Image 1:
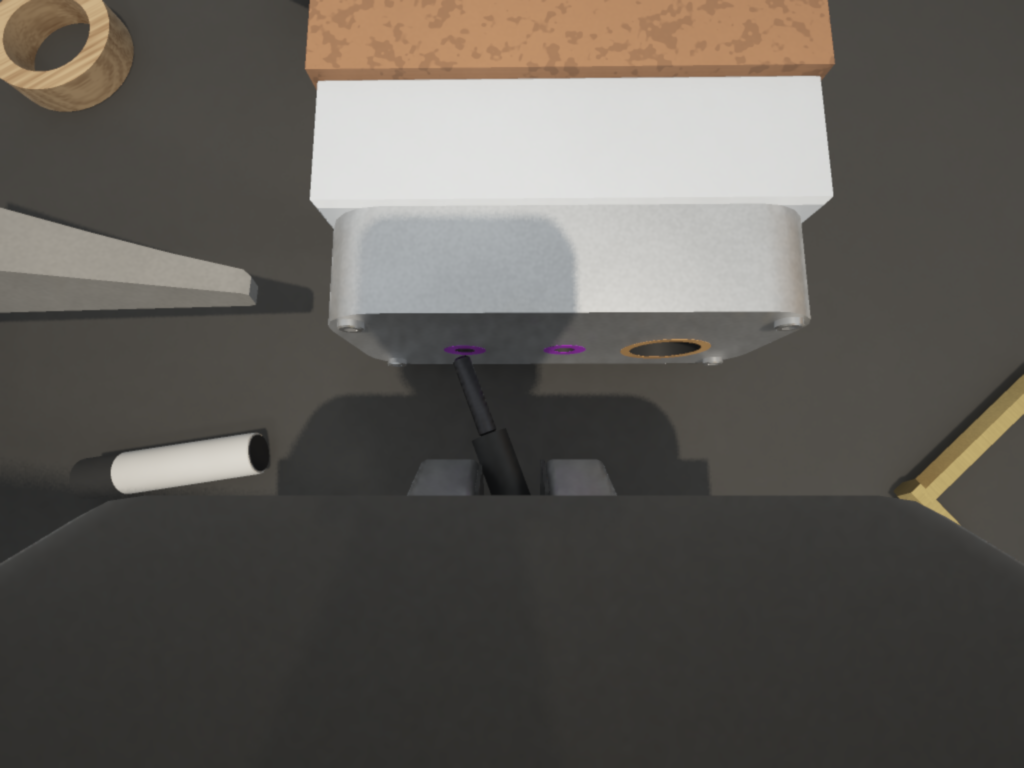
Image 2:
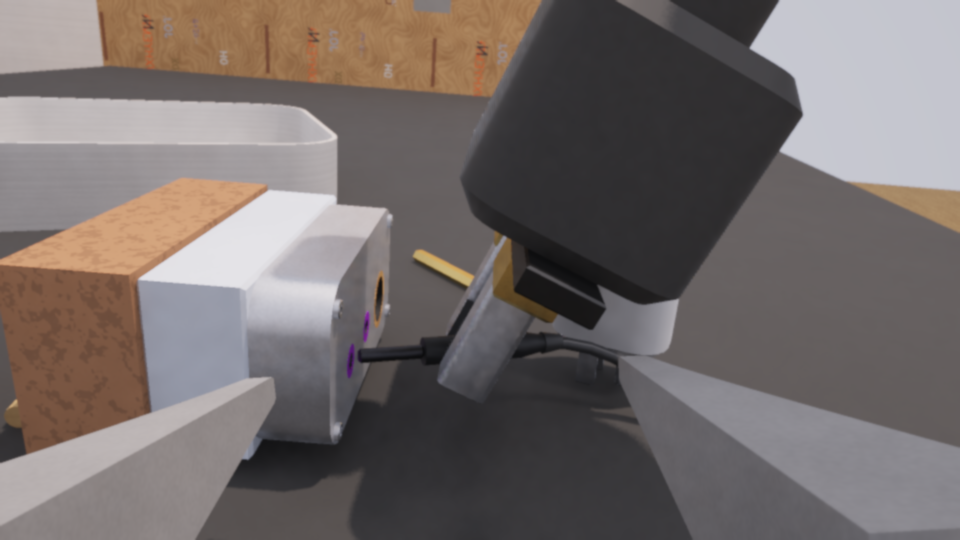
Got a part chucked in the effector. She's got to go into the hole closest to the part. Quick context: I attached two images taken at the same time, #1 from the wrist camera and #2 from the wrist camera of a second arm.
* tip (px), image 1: (460,357)
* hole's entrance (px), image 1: (464,350)
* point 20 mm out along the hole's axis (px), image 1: (463,439)
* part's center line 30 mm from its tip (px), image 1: (508,487)
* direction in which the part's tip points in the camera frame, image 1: [-0.35, -0.93, 0.13]
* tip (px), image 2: (358,356)
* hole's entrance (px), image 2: (350,360)
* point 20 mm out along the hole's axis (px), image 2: (424,366)
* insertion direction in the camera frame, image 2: [-1.00, -0.08, 0.00]
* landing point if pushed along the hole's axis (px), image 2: (350,355)
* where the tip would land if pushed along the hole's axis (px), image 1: (460,348)
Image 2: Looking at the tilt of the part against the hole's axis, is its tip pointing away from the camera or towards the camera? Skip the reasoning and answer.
towards
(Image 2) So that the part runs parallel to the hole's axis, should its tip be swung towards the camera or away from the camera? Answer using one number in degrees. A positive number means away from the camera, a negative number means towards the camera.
19
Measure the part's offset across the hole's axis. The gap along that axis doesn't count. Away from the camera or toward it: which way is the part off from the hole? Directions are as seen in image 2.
toward
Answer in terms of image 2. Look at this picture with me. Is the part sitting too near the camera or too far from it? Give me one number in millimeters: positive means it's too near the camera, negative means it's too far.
+2 mm
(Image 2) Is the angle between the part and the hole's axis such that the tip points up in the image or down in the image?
down
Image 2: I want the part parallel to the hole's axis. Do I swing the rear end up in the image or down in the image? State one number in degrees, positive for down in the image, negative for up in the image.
9
